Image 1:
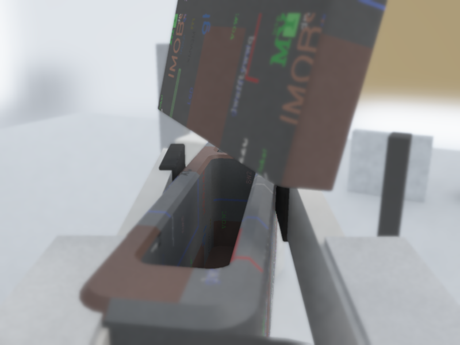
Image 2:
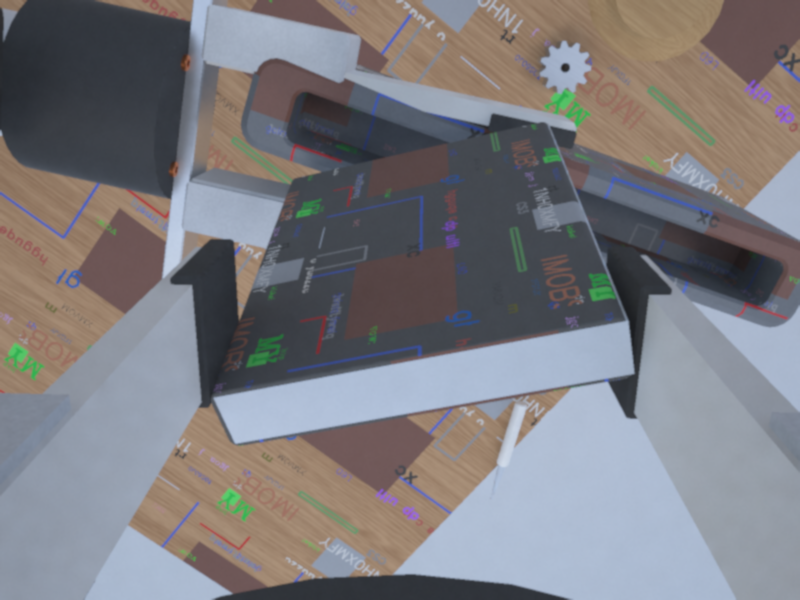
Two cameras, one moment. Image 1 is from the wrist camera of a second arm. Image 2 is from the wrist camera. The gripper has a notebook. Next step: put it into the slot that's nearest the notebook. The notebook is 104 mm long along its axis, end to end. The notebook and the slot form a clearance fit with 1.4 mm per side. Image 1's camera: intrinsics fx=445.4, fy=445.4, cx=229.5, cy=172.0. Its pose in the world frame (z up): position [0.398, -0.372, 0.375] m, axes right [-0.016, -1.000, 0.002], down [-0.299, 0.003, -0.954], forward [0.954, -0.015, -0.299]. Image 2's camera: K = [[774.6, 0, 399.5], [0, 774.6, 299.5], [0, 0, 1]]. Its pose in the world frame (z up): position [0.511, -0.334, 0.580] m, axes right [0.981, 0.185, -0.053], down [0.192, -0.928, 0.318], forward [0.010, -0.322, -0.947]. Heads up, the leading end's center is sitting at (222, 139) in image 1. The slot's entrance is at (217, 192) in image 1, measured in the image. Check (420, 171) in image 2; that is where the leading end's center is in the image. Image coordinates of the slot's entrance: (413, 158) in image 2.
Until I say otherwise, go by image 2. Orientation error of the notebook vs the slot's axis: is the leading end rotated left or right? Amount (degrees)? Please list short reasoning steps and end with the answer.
Leading end at (420, 171)
50 mm back along its center line: (419, 250)
If it were straight, that would be at (419, 208)
The difference has a component of 0.1 px left
At about 4.15 px/mm, that's 0.1 / 4.15 = 0.0 mm
Its tail end leans asin(0.0 / 50) = 0° that way
So: 0 deg

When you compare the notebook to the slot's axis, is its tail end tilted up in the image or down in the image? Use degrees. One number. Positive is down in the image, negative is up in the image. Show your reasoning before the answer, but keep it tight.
Leading end at (420, 171)
50 mm back along its center line: (419, 250)
If it were straight, that would be at (419, 208)
The difference has a component of 43.2 px down in the image
At about 4.04 px/mm, that's 43.2 / 4.04 = 10.7 mm
Its tail end leans asin(10.7 / 50) = 12° that way, so its leading end points up in the image
So: 12

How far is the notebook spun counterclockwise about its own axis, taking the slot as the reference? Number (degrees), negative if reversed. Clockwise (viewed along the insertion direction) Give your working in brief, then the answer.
Across its leading end, its midline runs from (296, 199) to (551, 142)
Matched to the slot, that would run from (294, 129) to (541, 211)
So it's rolled about 33° counterclockwise
So: 33

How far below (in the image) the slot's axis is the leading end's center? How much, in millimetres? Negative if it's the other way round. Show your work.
Leading end at (420, 171), slot at (413, 158)
Gap along the axis ≈ 13.5 mm
Pushed straight in, it lands at (420, 164)
Its miss has a component of 5.7 px down in the image
Scale that way ≈ 3.18 px/mm
Offset = 5.7 / 3.18 = 1.8 mm
So: 1.8

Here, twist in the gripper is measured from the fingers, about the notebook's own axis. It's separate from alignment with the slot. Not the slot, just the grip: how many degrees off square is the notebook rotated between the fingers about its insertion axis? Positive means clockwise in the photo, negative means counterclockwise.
-14°

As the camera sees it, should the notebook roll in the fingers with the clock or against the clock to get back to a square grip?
with the clock

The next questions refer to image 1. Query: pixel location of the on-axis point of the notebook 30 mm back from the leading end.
(249, 21)

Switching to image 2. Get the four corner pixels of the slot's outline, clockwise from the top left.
(298, 88), (543, 176), (523, 225), (282, 140)

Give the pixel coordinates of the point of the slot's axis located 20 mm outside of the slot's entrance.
(412, 169)

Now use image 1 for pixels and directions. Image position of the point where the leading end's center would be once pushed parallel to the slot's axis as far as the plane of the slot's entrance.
(222, 188)

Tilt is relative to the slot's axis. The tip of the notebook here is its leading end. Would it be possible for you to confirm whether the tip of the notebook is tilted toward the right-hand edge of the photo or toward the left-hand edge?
It is tilted toward the left-hand edge.

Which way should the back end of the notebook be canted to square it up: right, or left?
It should be canted left.
